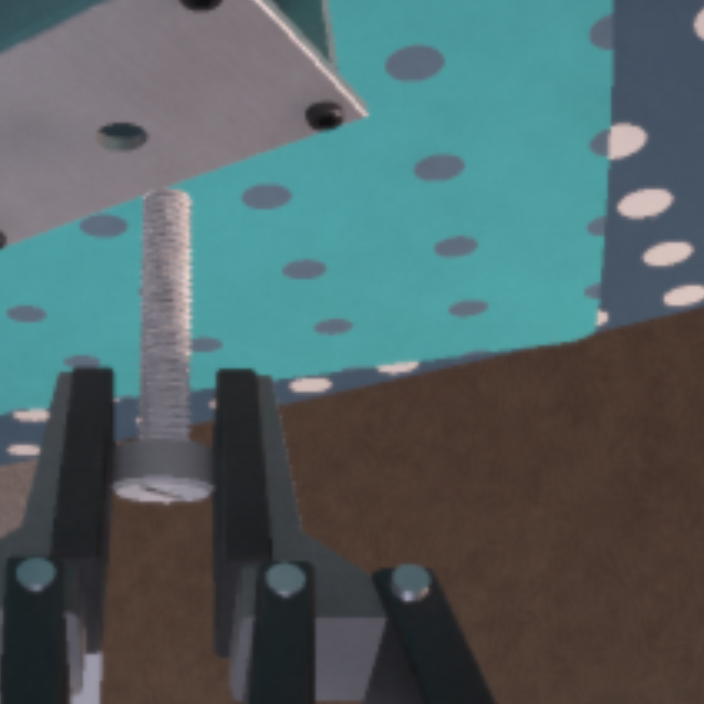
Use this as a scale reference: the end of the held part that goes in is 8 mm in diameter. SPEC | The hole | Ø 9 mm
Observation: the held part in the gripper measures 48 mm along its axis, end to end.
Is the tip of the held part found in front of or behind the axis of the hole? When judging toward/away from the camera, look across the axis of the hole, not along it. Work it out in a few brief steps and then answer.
Leading end at [166, 198], hole at [121, 137]
Gap along the axis ≈ 13.1 mm
Pushed straight in, it lands at [164, 131]
Its miss has a component of 5.8 px toward the viewer
Scale that way ≈ 3.25 px/mm
Offset = 5.8 / 3.25 = 1.8 mm
=> In front

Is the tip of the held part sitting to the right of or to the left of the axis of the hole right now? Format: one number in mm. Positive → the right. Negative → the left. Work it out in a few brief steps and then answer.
Leading end at [166, 198], hole at [121, 137]
Gap along the axis ≈ 13.1 mm
Pushed straight in, it lands at [164, 131]
Its miss has a component of 43.2 px to the right
Scale that way ≈ 5.95 px/mm
Offset = 43.2 / 5.95 = 7.3 mm
=> 7.3

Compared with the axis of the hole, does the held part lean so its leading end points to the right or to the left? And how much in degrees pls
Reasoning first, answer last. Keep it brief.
Leading end at [166, 198]
30 mm back along its center line: [164, 375]
If it were straight, that would be at [169, 372]
The difference has a component of 4.9 px to the left
At about 6.61 px/mm, that's 4.9 / 6.61 = 0.7 mm
Its back end leans asin(0.7 / 30) = 1° that way, so its leading end points to the right
=> Right, 1°

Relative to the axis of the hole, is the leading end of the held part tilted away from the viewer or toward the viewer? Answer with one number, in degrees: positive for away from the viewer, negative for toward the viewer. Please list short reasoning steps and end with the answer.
If it were straight, the held part would be seen about 60° from end-on
It's seen about 63° from end-on
Its back end leans 63 - 60 = 3° away from the viewer, so its leading end points toward the viewer
=> -3

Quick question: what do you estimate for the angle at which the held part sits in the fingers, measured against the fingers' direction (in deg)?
34°

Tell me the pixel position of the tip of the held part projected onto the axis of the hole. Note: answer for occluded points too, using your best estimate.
[121, 204]
